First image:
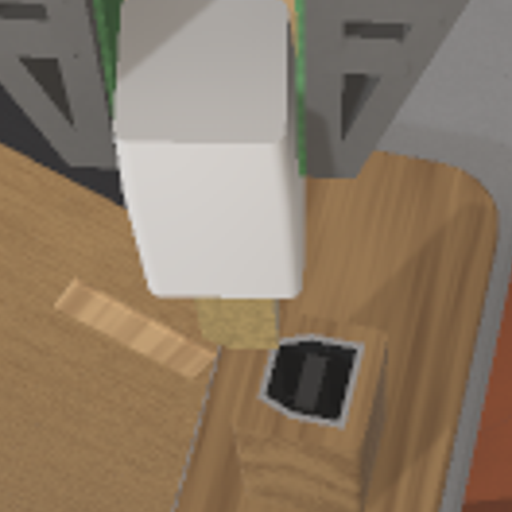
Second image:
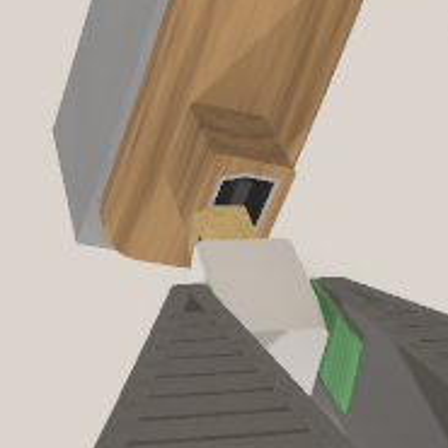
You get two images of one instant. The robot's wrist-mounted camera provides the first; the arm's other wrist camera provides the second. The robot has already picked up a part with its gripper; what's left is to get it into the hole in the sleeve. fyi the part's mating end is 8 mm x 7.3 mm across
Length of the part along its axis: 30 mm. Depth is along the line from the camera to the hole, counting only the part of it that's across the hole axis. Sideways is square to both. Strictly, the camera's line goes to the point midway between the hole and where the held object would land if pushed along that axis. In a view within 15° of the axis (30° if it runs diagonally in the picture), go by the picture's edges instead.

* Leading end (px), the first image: [241, 315]
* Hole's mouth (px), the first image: [310, 377]
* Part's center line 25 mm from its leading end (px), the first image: [210, 118]
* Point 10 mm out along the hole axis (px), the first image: [305, 319]
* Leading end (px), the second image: [215, 228]
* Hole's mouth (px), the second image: [240, 201]
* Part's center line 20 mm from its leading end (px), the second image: [249, 319]
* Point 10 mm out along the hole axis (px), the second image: [257, 240]
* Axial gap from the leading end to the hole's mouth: 0.9 cm
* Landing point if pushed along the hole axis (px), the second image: [201, 194]
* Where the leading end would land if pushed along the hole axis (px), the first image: [250, 366]
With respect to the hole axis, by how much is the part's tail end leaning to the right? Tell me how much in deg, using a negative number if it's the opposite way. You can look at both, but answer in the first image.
0
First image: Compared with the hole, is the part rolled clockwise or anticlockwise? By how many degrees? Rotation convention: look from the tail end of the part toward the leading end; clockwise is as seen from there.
Anticlockwise, 12 degrees
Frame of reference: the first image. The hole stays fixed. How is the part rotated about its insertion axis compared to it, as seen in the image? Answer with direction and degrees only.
counterclockwise 12 degrees
